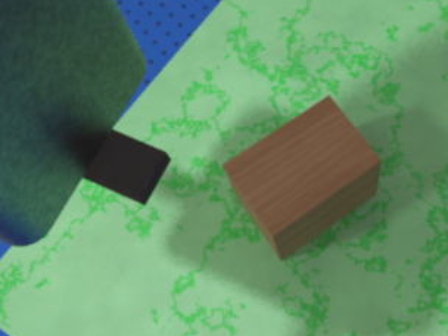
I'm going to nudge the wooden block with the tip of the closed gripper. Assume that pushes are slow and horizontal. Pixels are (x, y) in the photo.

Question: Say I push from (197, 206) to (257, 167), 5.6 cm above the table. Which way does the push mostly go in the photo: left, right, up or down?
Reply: right

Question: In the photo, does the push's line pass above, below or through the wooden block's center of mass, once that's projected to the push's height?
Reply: Above it

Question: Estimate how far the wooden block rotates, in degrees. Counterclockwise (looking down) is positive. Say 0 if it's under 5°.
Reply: -7
